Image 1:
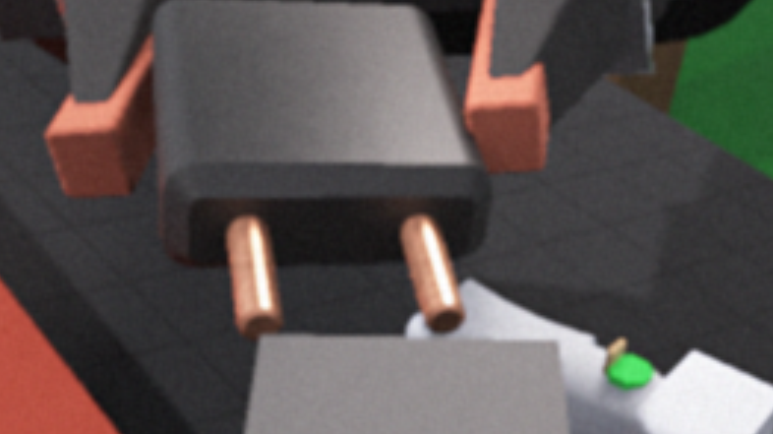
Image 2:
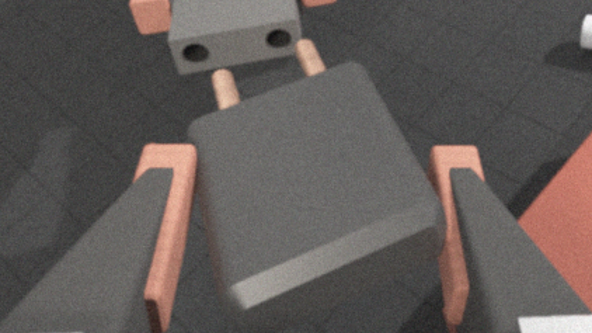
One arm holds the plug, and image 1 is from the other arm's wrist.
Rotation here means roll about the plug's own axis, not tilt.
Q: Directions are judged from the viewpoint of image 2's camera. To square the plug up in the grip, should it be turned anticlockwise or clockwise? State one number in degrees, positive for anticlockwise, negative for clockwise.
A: -15

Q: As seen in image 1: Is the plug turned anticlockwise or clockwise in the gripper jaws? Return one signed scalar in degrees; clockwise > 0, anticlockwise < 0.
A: +15

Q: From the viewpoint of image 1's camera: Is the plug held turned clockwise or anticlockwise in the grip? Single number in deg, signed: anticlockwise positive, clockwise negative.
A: -15

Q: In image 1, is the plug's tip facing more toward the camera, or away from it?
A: Toward
